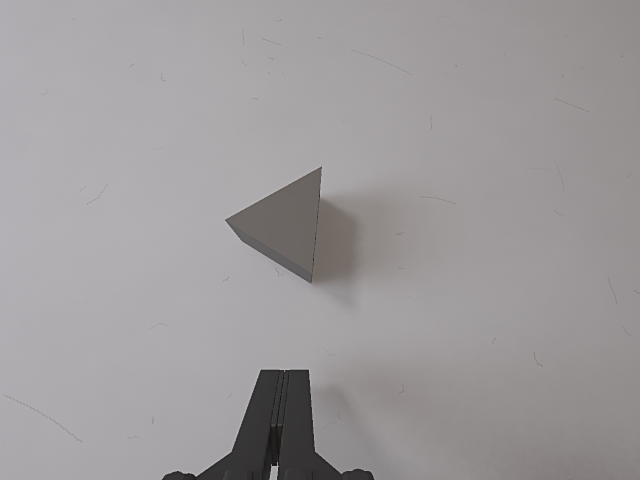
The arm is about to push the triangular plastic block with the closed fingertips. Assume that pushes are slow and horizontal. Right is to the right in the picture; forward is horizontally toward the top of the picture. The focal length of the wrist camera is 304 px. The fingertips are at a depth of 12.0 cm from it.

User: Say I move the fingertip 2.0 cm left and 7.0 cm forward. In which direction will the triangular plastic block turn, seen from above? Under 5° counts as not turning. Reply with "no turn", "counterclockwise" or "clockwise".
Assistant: clockwise

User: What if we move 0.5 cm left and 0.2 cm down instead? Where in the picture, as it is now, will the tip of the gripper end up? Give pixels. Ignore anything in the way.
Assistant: [273, 385]

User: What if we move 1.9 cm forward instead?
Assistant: [286, 335]

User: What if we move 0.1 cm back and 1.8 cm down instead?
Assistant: [288, 381]

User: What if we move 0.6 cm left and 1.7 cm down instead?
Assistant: [274, 379]
